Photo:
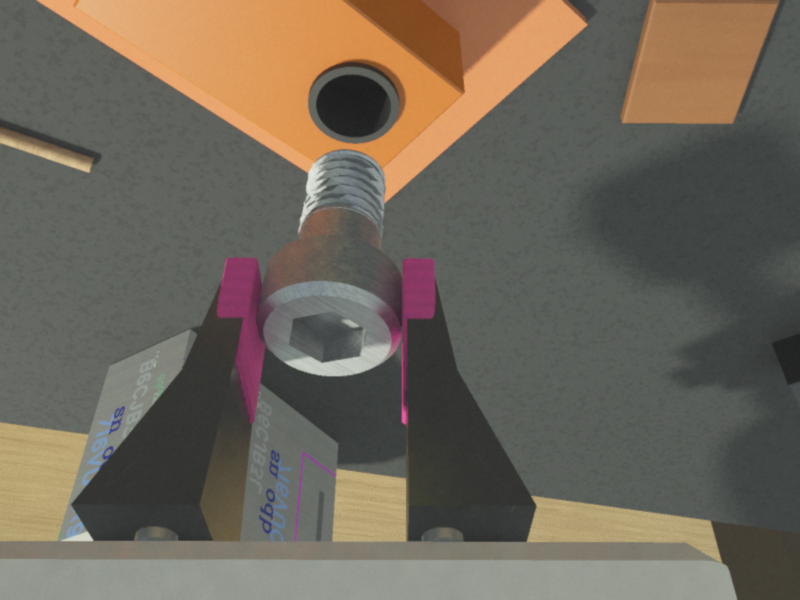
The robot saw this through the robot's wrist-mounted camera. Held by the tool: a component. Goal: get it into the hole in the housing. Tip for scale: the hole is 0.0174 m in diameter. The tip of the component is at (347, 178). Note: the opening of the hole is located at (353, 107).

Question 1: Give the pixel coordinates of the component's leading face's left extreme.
(312, 174)
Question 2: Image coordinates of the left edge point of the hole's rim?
(315, 103)
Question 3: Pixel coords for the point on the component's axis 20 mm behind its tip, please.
(339, 247)
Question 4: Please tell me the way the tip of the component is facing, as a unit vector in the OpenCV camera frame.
[0.04, -0.74, 0.67]
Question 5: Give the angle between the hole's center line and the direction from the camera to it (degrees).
35
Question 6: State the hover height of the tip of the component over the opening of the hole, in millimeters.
29.9
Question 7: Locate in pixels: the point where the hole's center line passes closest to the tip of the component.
(347, 192)
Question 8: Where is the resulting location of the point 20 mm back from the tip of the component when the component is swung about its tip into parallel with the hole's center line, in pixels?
(343, 247)
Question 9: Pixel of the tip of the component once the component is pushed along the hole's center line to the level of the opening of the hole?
(353, 93)
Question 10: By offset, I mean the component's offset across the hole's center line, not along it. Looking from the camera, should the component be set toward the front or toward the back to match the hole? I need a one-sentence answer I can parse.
It should be set toward the back.
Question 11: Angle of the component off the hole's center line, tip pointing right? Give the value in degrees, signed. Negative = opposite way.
2
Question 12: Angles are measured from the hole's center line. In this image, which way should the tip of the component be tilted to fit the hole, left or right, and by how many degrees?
Left, 2 degrees
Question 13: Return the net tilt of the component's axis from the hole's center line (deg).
2
